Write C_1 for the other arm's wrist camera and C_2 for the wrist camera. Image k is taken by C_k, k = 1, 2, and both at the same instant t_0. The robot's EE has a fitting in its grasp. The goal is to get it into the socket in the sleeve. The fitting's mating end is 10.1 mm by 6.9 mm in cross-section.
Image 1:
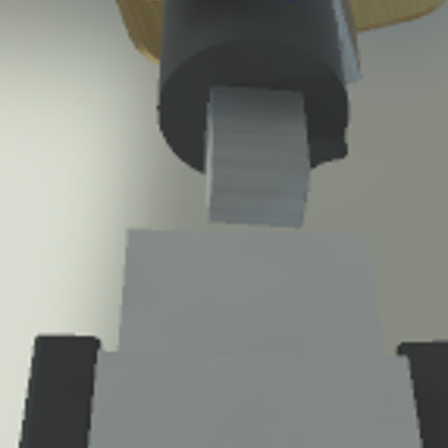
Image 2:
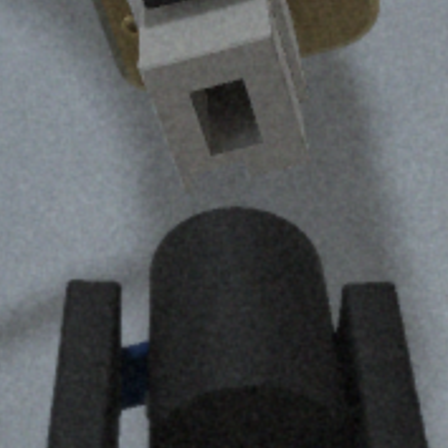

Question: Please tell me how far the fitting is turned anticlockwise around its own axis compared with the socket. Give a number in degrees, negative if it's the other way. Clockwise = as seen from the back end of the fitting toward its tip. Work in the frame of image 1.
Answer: 4

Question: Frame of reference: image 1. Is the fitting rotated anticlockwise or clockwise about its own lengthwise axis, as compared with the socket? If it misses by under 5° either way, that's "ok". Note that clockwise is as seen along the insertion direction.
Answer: ok
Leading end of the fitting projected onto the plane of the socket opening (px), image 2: (224, 129)
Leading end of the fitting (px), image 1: (257, 200)
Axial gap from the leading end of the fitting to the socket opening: 16.0 mm
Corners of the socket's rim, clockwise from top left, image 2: (188, 92), (243, 78), (263, 142), (210, 156)
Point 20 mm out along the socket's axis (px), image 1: (239, 183)
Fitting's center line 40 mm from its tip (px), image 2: (249, 428)

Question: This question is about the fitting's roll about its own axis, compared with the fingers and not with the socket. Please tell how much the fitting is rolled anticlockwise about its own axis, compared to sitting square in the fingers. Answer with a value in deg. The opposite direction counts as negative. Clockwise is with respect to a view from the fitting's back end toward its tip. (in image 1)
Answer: 21
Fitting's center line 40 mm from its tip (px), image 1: (248, 13)
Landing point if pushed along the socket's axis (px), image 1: (261, 299)
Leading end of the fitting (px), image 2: (230, 197)
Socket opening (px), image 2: (226, 118)
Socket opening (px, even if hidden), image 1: (243, 305)
